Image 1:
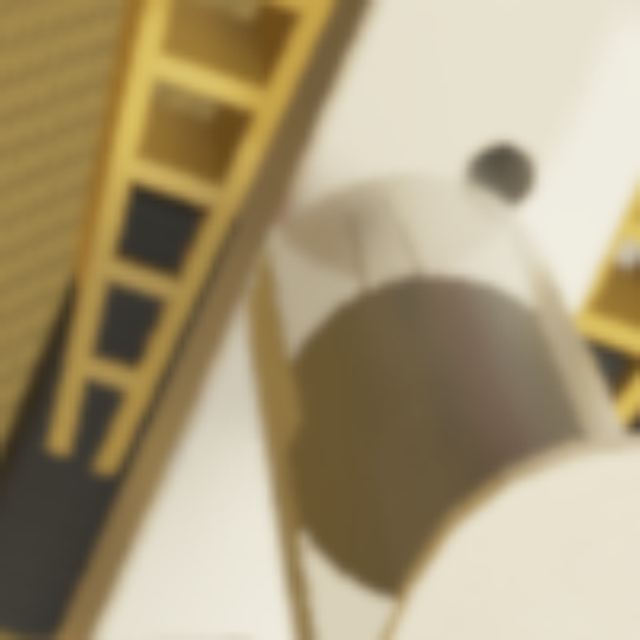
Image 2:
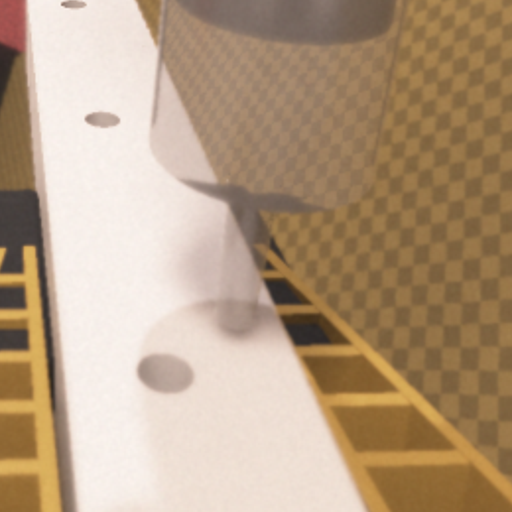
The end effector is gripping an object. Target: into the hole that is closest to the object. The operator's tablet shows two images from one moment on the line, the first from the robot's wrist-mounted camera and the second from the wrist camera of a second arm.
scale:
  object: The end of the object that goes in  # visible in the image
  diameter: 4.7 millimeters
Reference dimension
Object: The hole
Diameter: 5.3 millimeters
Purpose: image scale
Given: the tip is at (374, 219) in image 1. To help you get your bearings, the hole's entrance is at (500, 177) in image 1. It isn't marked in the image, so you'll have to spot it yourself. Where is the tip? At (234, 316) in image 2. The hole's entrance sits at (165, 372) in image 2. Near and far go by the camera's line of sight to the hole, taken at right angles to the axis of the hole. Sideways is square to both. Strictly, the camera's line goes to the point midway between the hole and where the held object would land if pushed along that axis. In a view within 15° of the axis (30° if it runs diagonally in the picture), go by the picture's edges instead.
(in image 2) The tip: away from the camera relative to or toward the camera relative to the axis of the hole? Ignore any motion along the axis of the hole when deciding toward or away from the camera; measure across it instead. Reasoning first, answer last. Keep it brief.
Image 2: tip at (234, 316), hole at (165, 372)
Image 1: tip at (374, 219), hole at (500, 177)
Let g be the gap along the axis, d the offset away from image 2's camera, and s the offset to the right in image 2
s ≈ 5.9 mm
In image 2 it looks 5.9 mm out along the axis: 0.76 g + 0.65 d - 0.03 s = 5.9
In image 1 it looks -8.9 mm across the axis (right is positive): -0.87 d - 0.49 s = -8.9
Solving: g = 2.1 mm, d = 6.9 mm
Answer: away
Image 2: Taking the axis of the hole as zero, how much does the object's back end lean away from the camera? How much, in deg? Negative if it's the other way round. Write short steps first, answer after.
Tip at (234, 316)
30 mm back along its center line: (276, 29)
If it were straight, that would be at (260, 25)
The difference has a component of 1.9 px toward the camera
At about 3.96 px/mm, that's 1.9 / 3.96 = 0.5 mm
Its back end leans asin(0.5 / 30) = 1° that way, so its tip points away from the camera
Answer: -1
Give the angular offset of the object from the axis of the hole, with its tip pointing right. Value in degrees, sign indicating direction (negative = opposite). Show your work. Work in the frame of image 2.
Tip at (234, 316)
30 mm back along its center line: (276, 29)
If it were straight, that would be at (260, 25)
The difference has a component of 15.7 px right
At about 12.12 px/mm, that's 15.7 / 12.12 = 1.3 mm
Its back end leans asin(1.3 / 30) = 2° that way, so its tip points left
Answer: -2
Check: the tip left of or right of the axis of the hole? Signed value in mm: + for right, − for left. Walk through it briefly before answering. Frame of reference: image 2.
Tip at (234, 316), hole at (165, 372)
Gap along the axis ≈ 2.1 mm
Pushed straight in, it lands at (232, 334)
Its miss has a component of 64.2 px right
Scale that way ≈ 10.88 px/mm
Offset = 64.2 / 10.88 = 5.9 mm
Answer: +5.9
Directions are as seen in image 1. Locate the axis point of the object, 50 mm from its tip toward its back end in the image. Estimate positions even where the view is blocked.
(470, 561)
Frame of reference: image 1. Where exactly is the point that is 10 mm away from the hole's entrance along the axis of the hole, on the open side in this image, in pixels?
(525, 235)
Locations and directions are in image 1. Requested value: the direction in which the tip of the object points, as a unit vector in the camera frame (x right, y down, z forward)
[-0.04, -0.28, 0.96]
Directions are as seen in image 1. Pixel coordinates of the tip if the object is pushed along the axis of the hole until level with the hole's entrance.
(371, 207)
